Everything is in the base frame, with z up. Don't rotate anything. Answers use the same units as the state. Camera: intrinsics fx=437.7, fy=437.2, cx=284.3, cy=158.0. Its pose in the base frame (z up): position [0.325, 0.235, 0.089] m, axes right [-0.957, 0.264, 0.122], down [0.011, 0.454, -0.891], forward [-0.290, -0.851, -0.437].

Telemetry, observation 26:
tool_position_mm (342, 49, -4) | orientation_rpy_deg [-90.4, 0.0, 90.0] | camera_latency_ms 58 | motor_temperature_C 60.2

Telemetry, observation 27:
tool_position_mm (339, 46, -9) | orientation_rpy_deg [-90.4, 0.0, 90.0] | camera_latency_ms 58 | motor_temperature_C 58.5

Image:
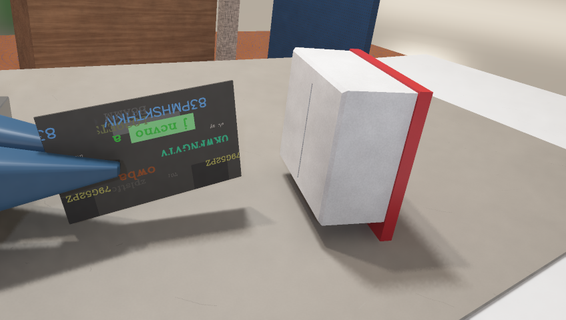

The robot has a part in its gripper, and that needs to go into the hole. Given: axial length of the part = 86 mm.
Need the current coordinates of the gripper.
(339, 46, -9)

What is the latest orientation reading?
[-90.4, 0.0, 90.0]

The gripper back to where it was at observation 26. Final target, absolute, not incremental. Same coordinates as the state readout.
(342, 49, -4)

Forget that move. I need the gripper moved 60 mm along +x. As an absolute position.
(399, 46, -9)
